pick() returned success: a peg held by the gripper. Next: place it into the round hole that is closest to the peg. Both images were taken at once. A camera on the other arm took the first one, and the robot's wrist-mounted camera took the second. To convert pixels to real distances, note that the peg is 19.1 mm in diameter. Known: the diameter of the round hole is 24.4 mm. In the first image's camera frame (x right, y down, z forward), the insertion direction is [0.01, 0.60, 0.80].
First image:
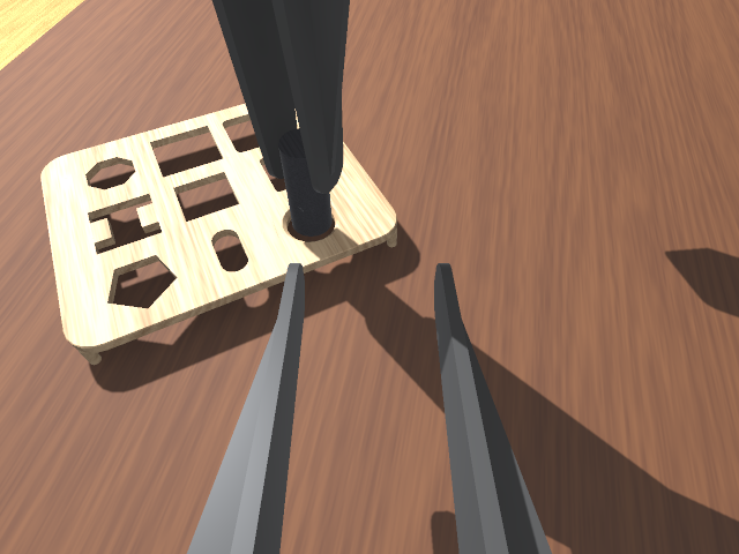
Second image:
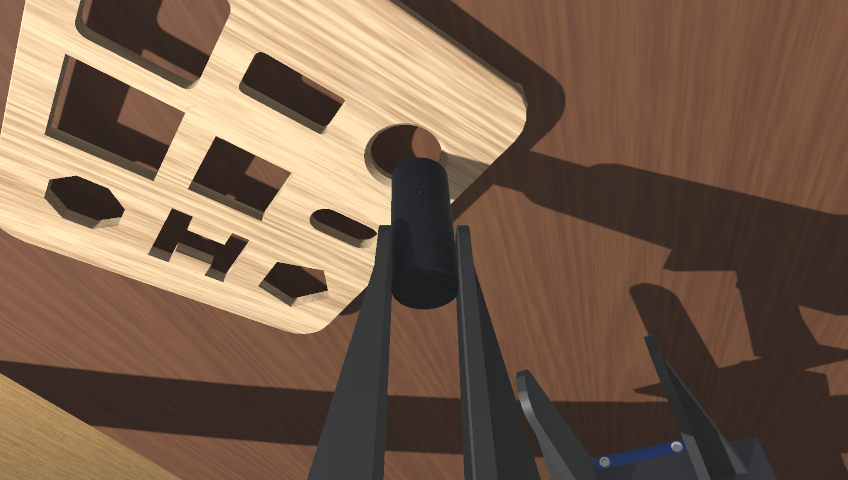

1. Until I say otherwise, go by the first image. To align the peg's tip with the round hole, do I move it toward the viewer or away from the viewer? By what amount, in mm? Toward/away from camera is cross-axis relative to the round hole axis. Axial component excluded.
6.4 mm away

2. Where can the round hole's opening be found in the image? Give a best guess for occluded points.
(310, 220)

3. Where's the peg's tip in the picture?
(312, 221)

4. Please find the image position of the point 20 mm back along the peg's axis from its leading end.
(308, 190)

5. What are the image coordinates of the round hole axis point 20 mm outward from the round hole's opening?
(306, 190)

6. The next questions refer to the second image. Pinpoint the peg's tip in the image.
(419, 180)

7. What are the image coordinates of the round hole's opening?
(406, 158)

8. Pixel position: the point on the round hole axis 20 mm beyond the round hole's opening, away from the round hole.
(405, 198)

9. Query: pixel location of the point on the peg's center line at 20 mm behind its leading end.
(421, 221)

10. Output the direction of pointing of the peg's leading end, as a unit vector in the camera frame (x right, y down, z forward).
[-0.04, -0.73, 0.69]

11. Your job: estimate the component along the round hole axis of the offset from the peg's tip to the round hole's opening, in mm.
5.9

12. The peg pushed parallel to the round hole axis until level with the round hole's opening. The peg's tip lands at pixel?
(419, 169)

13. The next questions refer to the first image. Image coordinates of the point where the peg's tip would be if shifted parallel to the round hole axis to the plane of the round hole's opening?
(313, 229)

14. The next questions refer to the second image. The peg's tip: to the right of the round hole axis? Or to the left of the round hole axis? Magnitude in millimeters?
4.5 mm right
